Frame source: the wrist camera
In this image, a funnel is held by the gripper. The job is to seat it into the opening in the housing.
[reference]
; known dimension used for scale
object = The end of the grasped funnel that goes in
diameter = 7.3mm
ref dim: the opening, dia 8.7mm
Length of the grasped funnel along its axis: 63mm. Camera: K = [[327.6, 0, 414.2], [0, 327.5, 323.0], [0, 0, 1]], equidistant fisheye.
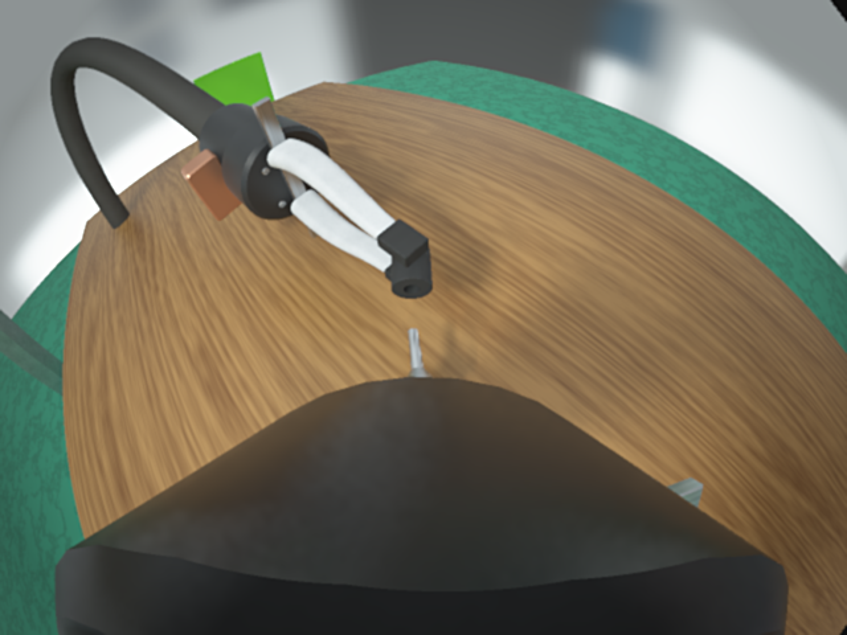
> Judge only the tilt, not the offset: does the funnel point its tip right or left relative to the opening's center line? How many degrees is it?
5° left
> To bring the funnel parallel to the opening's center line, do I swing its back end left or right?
left
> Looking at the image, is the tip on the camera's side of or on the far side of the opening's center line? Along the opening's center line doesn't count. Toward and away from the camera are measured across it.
far side
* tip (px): (412, 330)
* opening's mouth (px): (411, 289)
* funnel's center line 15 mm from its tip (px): (415, 354)
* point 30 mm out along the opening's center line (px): (413, 345)
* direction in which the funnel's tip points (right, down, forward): [-0.12, -0.92, 0.37]
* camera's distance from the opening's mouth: 16.6 cm
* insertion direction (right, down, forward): [-0.03, -0.91, 0.41]
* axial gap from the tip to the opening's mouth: 8.7 mm
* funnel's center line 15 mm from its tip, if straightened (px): (413, 354)
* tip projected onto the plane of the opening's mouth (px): (412, 316)
